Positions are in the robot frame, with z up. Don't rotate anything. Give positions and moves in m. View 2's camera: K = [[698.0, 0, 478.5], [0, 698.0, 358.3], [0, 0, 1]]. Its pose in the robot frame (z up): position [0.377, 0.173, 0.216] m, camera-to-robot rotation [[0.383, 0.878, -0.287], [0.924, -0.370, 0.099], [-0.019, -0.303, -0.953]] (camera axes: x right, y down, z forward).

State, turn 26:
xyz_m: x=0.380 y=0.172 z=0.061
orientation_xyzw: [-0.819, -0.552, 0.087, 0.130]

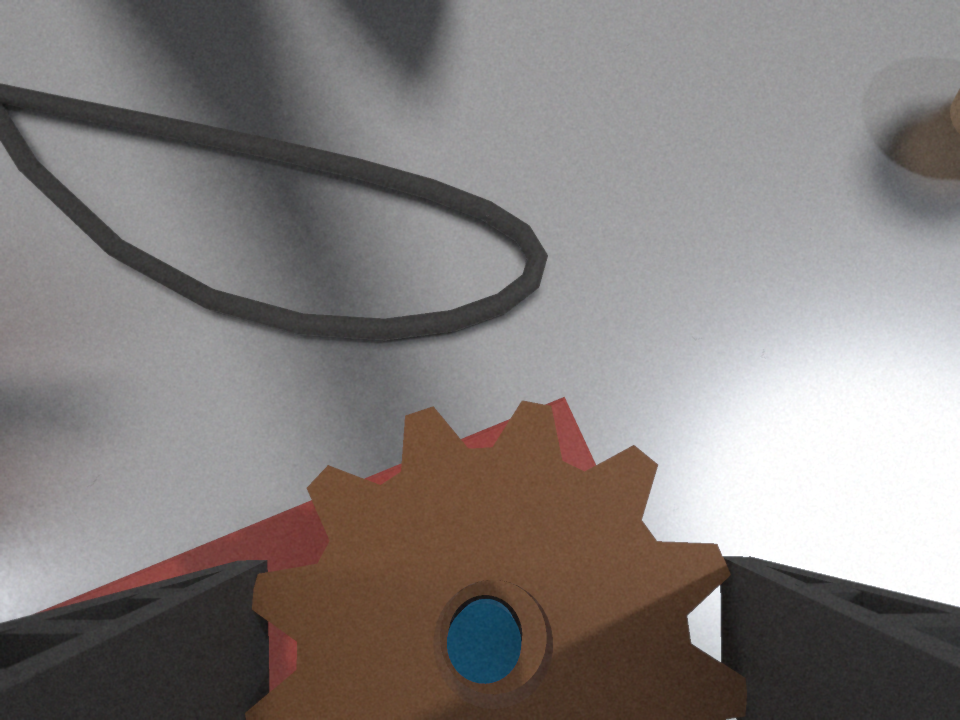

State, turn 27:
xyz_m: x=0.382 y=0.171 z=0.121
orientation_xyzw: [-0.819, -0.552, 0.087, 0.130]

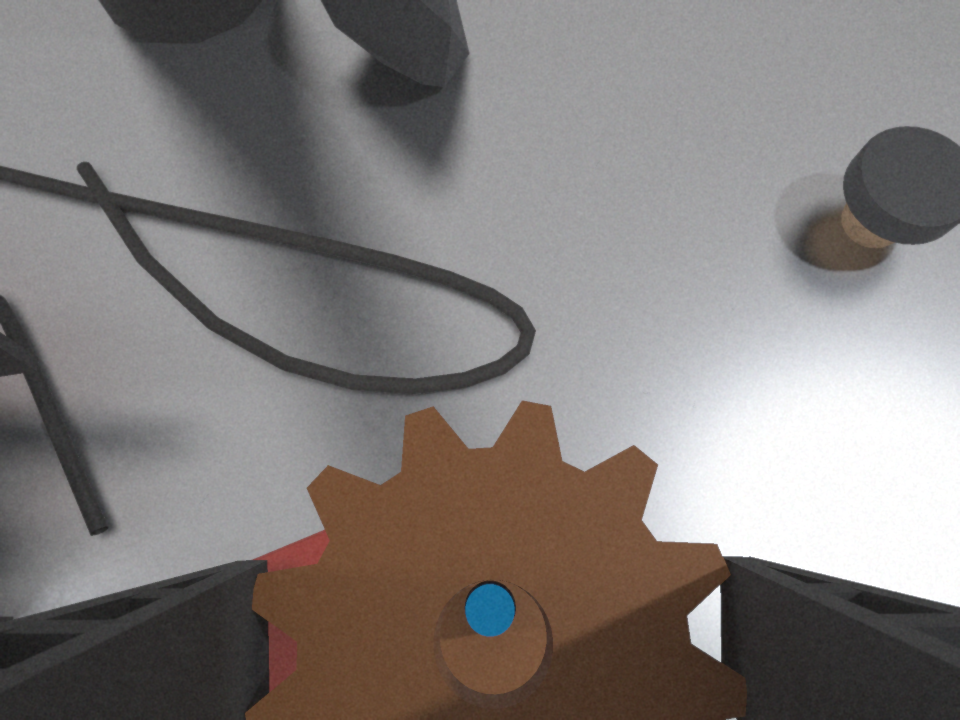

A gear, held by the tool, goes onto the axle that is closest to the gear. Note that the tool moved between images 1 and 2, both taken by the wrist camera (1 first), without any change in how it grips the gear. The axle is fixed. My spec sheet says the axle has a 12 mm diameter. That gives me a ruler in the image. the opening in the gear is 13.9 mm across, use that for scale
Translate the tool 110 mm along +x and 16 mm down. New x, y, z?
x=0.492 y=0.171 z=0.105
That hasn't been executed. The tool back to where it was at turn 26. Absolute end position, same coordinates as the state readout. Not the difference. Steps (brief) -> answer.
Now at x=0.382 y=0.171 z=0.121
Move by x=-0.002 y=0.001 z=-0.060
x: 0.382 - 0.002 = 0.380
y: 0.171 + 0.001 = 0.172
z: 0.121 - 0.060 = 0.061
So: x=0.380 y=0.172 z=0.061
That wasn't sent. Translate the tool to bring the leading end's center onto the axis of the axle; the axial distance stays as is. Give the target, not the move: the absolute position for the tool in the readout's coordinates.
x=0.382 y=0.170 z=0.121
